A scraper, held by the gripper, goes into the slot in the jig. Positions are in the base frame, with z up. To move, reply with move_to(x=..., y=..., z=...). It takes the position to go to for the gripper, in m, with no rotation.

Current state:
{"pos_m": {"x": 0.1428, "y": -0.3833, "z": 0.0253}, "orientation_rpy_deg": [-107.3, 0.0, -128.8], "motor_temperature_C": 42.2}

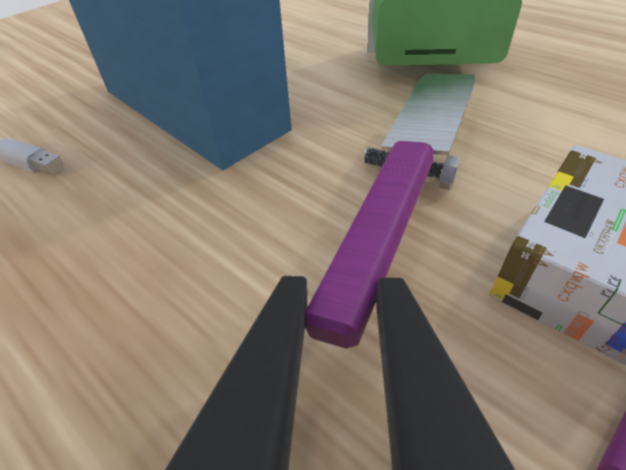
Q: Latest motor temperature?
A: 42.2 C
